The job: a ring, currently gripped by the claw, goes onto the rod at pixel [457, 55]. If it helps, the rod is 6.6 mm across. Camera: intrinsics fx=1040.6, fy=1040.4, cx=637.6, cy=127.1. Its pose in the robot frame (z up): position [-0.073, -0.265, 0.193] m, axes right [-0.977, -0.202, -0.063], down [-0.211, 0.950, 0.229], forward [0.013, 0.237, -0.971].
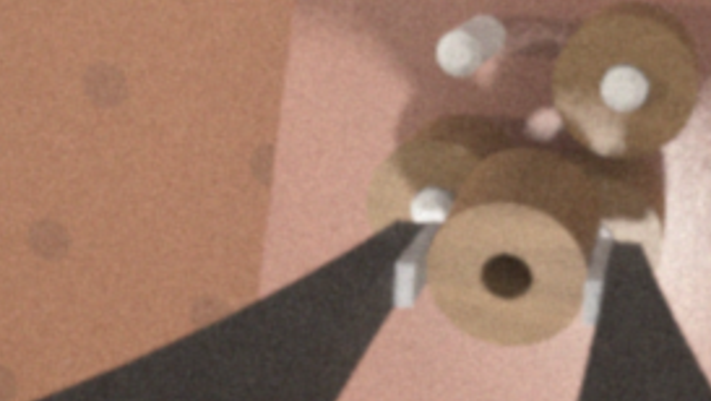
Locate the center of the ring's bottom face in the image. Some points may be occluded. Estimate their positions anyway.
(530, 214)

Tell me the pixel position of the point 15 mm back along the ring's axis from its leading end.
(512, 262)

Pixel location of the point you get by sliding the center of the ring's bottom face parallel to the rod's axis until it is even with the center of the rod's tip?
(531, 211)

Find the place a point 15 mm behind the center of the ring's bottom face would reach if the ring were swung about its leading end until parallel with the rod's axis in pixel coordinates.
(512, 248)

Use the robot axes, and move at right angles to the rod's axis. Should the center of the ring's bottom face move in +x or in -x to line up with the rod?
+x

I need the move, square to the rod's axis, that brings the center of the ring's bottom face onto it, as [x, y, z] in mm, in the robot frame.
[15.0, -21.0, 0.0]

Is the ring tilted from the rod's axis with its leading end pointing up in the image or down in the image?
up

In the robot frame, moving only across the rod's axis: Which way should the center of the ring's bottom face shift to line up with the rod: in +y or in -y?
-y

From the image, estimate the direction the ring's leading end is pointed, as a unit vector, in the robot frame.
[0.02, -0.14, -0.99]

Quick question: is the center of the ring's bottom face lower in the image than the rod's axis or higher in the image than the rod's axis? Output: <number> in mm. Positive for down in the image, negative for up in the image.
23.6

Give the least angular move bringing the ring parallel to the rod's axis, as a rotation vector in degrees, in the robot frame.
[8, 1, 0]
